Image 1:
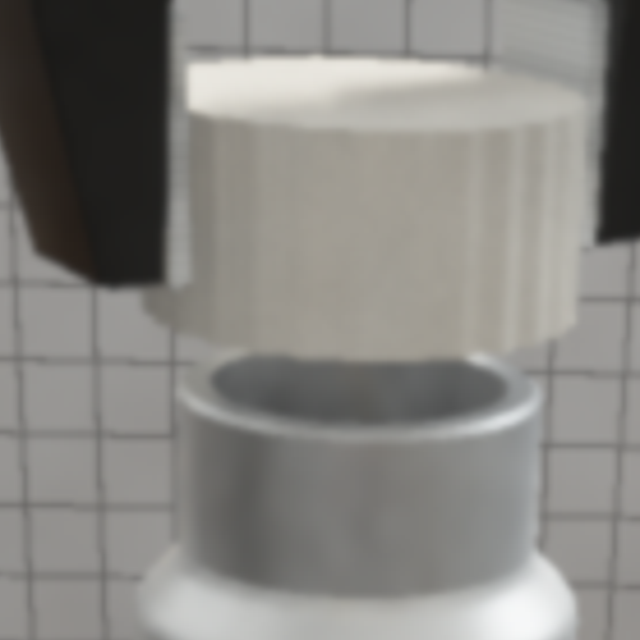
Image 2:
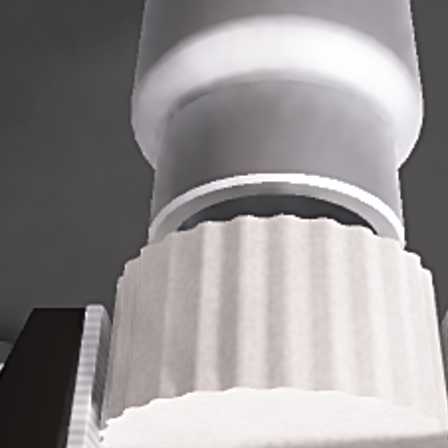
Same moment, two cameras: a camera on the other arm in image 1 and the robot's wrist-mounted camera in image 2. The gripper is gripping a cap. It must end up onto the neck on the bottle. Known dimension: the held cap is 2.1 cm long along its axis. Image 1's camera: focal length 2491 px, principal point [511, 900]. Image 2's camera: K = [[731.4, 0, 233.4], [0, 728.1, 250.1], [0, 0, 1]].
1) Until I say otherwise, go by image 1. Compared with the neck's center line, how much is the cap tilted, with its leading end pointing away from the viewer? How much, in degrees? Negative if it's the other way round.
0
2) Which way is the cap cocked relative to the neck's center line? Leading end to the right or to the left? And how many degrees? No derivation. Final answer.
0 degrees
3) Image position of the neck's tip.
[359, 382]
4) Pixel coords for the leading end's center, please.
[359, 307]
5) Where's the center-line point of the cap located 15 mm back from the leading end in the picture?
[361, 155]
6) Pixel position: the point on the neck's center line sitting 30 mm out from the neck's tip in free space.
[364, 79]
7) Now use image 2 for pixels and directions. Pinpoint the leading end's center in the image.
[273, 301]
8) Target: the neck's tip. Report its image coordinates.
[275, 254]
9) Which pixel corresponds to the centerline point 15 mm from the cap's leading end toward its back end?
[274, 403]
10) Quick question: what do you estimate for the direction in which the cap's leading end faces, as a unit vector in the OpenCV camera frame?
[0.03, -0.85, 0.52]
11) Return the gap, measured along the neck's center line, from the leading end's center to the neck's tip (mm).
7.8 mm
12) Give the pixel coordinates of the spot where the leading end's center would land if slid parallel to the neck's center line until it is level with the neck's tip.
[273, 254]
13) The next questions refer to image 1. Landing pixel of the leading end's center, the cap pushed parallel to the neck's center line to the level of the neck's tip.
[358, 382]
